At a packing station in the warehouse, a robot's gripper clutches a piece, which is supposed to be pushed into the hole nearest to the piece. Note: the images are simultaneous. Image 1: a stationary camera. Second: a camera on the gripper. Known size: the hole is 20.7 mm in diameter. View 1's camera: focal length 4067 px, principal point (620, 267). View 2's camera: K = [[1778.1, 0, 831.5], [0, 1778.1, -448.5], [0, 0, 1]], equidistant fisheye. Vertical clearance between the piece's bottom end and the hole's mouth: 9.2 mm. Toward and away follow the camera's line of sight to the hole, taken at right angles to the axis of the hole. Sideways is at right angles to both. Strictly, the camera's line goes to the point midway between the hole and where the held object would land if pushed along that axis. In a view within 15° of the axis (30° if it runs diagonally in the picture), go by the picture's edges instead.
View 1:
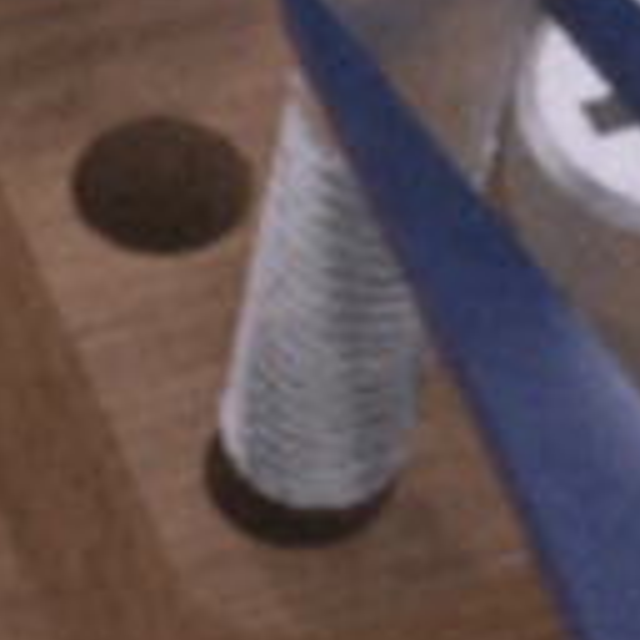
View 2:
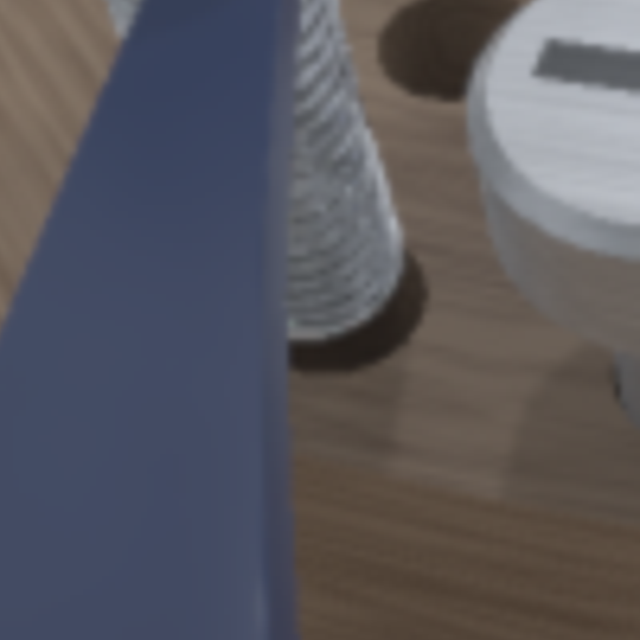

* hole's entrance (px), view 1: (299, 470)
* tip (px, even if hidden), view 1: (313, 431)
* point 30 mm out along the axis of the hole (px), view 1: (309, 289)
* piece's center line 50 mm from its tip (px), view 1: (386, 142)
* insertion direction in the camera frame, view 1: [-0.09, 0.64, 0.76]
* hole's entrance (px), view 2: (335, 300)
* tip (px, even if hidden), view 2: (312, 263)
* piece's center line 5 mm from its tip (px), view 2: (303, 238)
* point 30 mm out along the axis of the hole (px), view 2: (275, 114)
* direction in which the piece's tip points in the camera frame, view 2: [-0.03, 0.81, 0.58]
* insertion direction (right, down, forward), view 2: [0.01, 0.88, 0.48]
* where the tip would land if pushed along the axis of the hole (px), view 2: (330, 315)
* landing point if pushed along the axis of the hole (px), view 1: (309, 485)

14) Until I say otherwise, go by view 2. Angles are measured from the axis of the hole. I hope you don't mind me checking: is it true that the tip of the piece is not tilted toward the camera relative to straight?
Yes

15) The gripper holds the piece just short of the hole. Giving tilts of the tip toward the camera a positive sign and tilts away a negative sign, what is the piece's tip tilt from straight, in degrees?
-7°

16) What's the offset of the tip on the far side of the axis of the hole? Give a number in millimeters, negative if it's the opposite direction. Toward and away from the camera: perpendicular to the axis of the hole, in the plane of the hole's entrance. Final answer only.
-2.0

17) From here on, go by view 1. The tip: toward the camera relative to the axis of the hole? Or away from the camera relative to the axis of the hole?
toward

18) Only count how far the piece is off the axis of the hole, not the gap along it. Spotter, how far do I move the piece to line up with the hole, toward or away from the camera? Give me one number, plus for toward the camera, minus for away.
-1.9 mm
